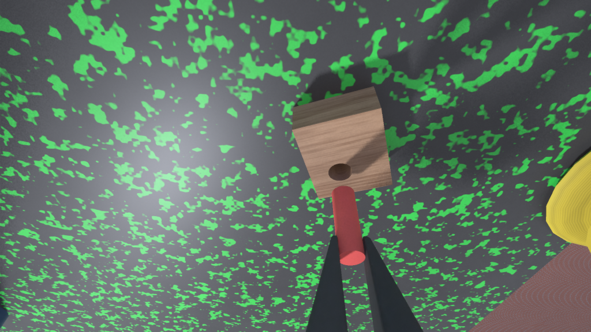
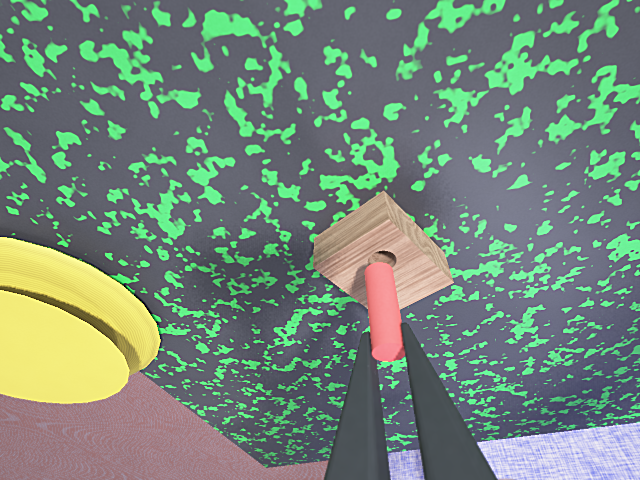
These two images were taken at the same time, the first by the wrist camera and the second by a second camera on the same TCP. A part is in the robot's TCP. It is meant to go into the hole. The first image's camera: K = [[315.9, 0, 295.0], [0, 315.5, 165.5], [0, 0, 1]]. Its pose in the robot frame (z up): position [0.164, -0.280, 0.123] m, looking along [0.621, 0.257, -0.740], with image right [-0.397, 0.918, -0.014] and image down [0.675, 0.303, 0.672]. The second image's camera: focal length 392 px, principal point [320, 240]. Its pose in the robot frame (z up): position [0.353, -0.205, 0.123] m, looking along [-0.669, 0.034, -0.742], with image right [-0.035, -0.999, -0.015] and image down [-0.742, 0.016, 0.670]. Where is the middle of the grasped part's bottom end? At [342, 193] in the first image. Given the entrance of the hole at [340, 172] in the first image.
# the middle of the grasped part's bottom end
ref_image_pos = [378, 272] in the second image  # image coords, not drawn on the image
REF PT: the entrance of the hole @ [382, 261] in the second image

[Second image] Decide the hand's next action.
Move the part 1.8 mm to the right and 4.0 mm away from the viewer. Then push it straight in.
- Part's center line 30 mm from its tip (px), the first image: [350, 252]
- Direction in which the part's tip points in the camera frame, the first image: [0.01, -0.67, 0.74]
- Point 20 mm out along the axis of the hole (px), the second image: [388, 302]
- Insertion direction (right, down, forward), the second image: [0.02, -0.67, 0.74]
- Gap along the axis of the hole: 9.3 mm
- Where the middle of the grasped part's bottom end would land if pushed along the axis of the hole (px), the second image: [376, 254]
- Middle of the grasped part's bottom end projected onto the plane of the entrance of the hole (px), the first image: [341, 179]
